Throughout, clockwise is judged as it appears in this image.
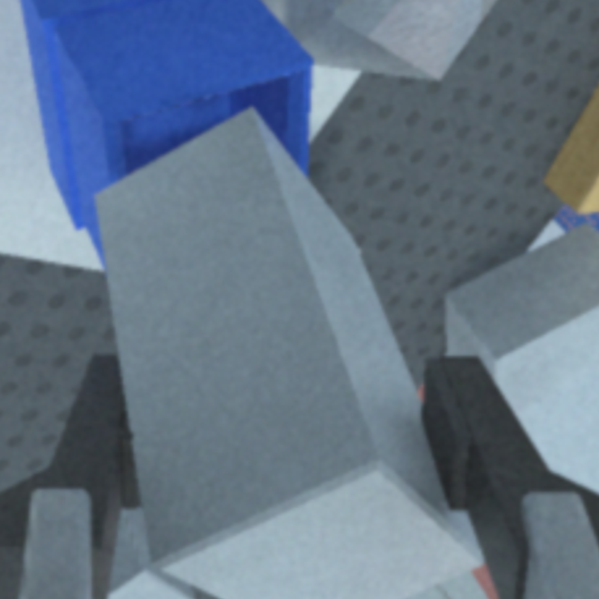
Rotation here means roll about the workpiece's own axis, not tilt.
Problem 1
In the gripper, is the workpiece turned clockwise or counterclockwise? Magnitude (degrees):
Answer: 28.9° counterclockwise

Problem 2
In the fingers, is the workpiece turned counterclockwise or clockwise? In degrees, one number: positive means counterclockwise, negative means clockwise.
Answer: 28.9
